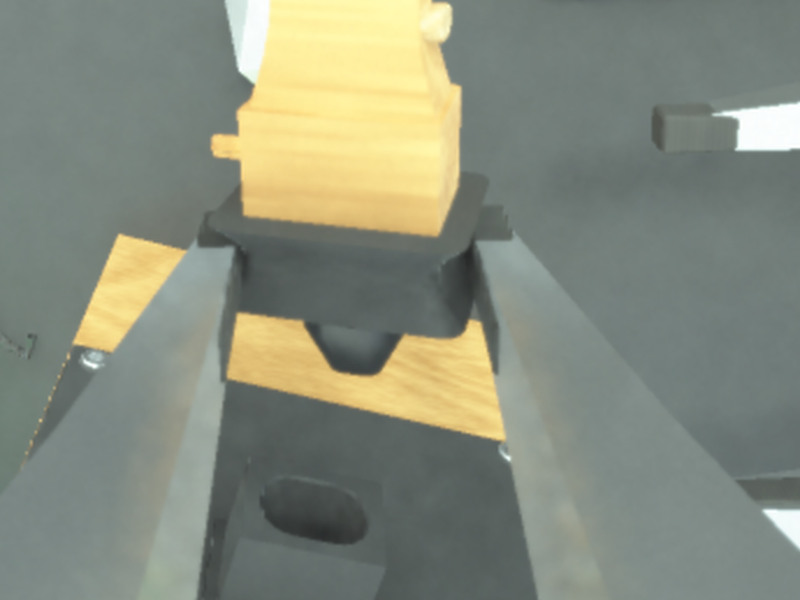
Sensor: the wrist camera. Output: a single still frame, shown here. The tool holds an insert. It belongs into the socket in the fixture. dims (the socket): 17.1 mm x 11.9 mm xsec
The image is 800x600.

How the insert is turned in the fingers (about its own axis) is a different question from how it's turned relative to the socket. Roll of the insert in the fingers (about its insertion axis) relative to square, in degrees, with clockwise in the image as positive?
16°

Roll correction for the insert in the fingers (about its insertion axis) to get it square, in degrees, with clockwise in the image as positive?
-16°

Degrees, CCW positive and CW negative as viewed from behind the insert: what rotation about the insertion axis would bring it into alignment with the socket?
16°

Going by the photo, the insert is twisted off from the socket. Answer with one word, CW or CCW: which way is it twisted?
CW

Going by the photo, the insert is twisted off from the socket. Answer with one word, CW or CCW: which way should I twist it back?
CCW

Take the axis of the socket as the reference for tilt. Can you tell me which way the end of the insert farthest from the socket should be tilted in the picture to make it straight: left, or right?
Right

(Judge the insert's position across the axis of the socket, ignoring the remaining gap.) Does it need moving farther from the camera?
No.
